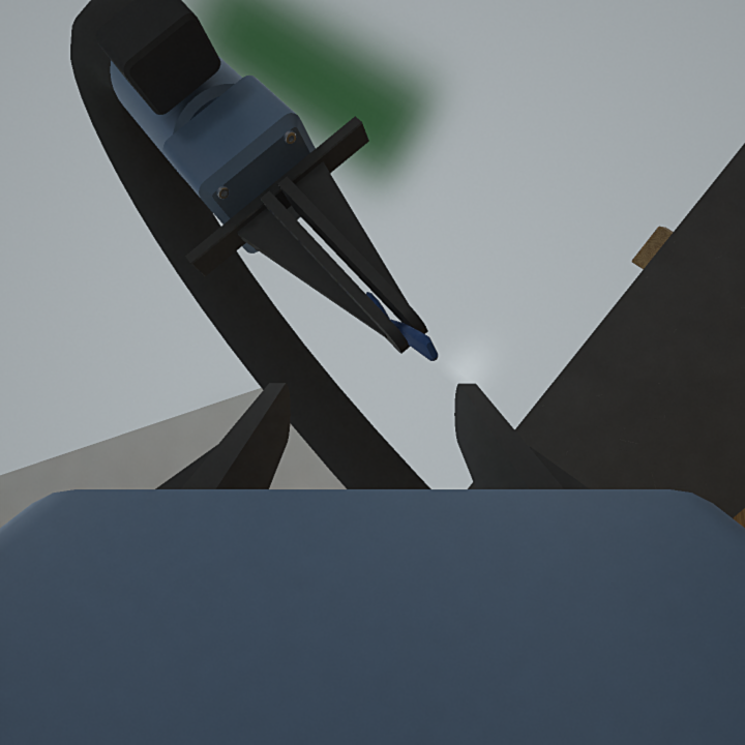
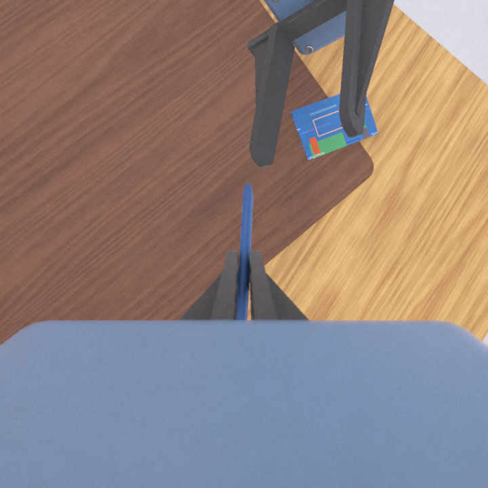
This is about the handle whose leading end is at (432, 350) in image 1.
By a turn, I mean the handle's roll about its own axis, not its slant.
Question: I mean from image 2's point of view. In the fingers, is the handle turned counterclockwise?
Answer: yes

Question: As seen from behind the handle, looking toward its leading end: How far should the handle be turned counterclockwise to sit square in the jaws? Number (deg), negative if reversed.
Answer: -12

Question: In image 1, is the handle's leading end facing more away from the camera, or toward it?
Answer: toward
